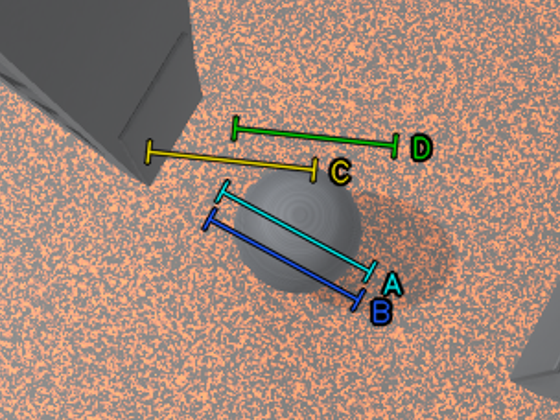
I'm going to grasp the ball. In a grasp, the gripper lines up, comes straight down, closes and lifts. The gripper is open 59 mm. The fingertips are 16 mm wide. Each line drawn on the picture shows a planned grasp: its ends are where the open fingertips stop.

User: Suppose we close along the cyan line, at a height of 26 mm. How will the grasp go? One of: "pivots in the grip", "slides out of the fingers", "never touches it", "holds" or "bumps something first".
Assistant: holds
